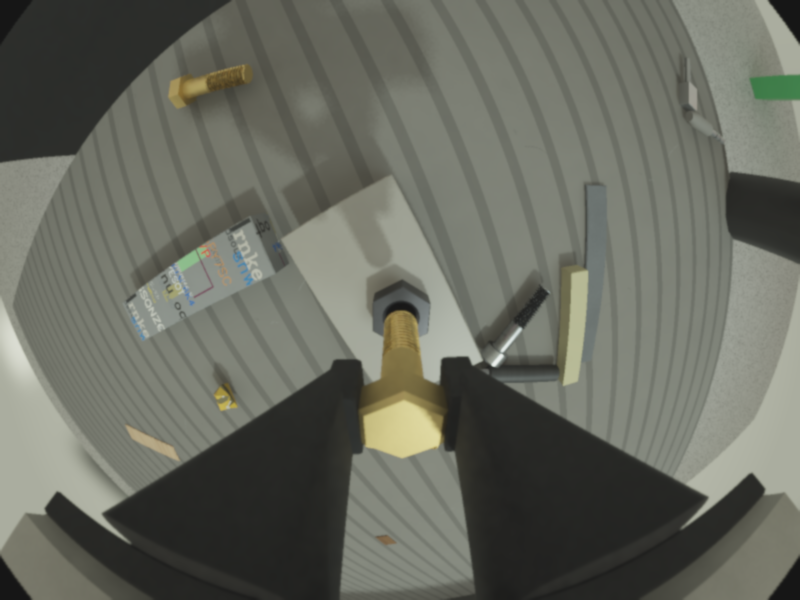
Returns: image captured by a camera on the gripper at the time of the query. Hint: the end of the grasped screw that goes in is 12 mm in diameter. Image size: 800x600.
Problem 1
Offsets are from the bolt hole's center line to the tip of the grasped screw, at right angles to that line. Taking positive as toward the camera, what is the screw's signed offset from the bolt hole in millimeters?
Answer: +4.9 mm

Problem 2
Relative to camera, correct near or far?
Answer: Far
